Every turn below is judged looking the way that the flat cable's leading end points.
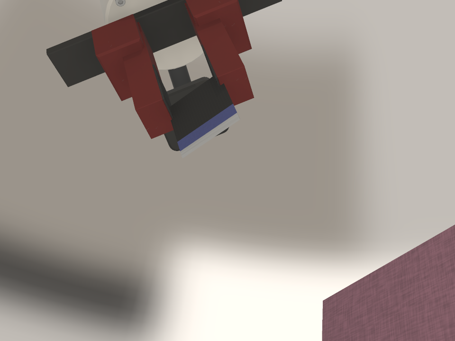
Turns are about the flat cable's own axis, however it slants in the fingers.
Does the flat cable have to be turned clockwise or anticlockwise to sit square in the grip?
Anticlockwise
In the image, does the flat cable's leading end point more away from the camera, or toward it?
Toward
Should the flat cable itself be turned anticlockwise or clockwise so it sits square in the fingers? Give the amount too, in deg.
Anticlockwise, 17°
